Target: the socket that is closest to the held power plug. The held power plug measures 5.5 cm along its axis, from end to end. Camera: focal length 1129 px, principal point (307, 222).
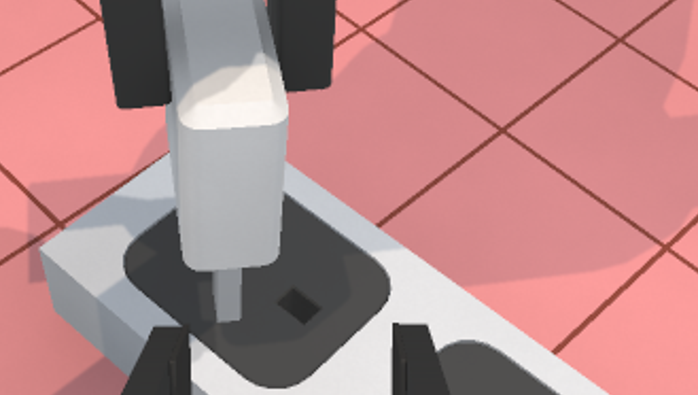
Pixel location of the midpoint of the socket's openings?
(256, 272)

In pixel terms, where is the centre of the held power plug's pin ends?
(219, 260)

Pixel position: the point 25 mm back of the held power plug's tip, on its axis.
(220, 167)

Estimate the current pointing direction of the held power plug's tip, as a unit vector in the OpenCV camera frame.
[-0.06, 0.65, 0.76]

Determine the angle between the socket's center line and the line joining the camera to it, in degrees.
36

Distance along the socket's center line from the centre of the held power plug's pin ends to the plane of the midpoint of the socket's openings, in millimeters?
9.0 mm

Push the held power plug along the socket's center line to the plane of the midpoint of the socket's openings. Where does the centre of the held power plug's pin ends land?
(220, 288)

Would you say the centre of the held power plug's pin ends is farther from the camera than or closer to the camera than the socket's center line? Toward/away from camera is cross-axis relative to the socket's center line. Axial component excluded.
closer

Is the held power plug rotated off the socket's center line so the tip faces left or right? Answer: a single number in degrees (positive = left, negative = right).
2

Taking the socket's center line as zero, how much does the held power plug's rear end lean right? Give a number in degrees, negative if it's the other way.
2

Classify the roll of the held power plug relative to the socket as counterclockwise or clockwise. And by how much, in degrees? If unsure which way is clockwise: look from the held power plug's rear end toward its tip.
38 degrees clockwise

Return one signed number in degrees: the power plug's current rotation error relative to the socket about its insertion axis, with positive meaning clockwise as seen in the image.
38

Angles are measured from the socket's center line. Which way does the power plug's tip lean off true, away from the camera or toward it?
Toward

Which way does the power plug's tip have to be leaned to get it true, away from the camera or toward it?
Away
